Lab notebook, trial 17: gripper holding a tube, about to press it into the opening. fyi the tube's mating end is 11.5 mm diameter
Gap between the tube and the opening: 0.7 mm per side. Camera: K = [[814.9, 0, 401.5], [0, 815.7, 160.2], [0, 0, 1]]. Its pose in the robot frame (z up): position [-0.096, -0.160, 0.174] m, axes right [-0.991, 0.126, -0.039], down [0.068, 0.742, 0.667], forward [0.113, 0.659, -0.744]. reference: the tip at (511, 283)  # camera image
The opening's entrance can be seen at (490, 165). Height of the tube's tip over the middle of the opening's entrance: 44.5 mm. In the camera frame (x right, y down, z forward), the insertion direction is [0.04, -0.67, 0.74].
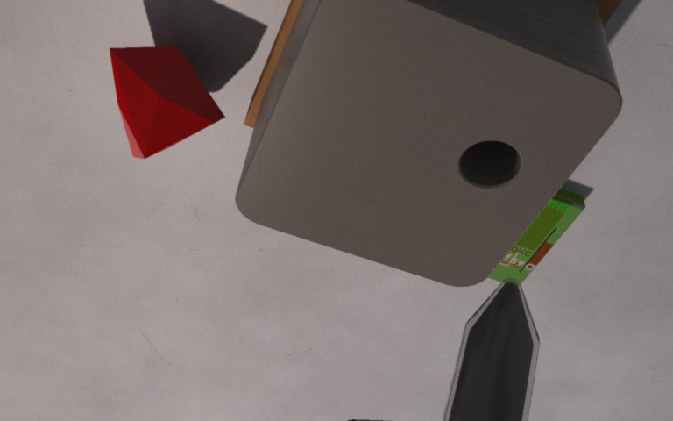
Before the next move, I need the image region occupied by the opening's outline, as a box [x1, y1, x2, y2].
[459, 141, 520, 187]
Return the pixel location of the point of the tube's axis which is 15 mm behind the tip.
(496, 362)
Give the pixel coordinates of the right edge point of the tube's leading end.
(520, 284)
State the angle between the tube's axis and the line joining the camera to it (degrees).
51
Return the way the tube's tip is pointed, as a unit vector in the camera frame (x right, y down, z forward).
[0.25, -0.66, 0.71]
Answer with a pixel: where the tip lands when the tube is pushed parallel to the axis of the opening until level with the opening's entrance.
(498, 109)
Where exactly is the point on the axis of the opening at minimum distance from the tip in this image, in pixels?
(501, 339)
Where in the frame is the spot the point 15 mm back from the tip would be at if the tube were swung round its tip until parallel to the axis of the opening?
(518, 364)
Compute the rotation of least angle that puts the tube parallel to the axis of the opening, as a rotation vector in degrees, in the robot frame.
[-1, -12, 0]
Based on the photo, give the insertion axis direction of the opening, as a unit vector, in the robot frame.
[0.00, 0.00, -1.00]
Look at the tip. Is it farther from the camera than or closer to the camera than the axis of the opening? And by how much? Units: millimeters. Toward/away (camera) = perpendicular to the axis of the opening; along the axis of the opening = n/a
14.7 mm closer
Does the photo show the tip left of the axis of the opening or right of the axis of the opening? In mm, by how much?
2.4 mm right
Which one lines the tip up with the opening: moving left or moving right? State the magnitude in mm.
2.4 mm left
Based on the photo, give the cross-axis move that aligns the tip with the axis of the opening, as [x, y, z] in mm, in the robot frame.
[2.4, 14.7, 0.0]
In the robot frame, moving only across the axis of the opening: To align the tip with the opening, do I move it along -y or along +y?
+y
